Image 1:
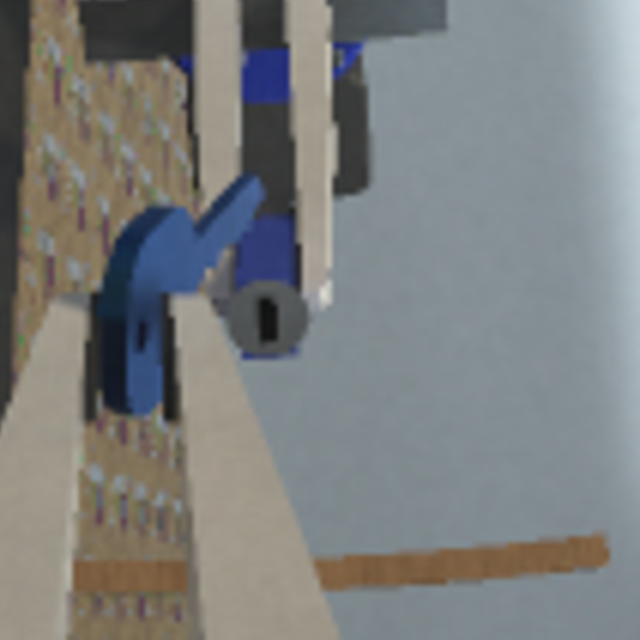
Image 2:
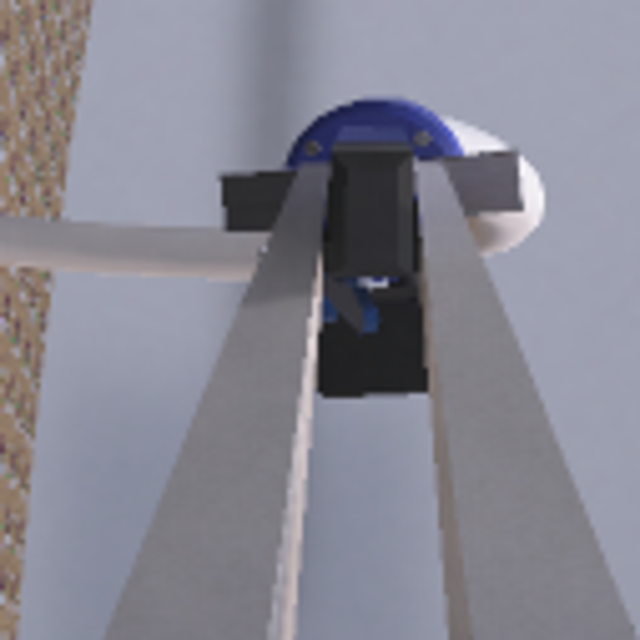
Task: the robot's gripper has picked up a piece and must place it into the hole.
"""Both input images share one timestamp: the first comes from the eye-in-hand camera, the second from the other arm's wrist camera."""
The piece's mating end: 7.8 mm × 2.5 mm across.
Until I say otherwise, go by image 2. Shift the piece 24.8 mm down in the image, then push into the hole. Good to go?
Not yet. That move goes the wrong way. Tilt the piece's rear end 15° right and 2° down in the image, pivoting on its tip. Twist it 6° counterclockwise, as seen from its rear end. Shift the piece 24.8 mm up in the image. Then slide it straight in.
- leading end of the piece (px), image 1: [253, 192]
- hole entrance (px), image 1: [267, 318]
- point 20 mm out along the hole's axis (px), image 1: [265, 367]
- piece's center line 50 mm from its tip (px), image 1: [132, 329]
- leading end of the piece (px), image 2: [371, 315]
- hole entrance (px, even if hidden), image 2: [372, 173]
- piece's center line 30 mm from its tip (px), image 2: [328, 275]
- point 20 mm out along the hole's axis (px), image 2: [372, 162]
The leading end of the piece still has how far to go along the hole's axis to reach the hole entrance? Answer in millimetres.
Hard to tell from this far: probably 2 to 20 mm. A closer look would settle it.
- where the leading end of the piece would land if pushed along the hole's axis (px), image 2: [371, 329]
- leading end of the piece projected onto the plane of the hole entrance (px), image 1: [254, 174]
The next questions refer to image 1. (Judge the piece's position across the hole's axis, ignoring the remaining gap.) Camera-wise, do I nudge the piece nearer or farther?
farther
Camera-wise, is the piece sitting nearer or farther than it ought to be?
nearer
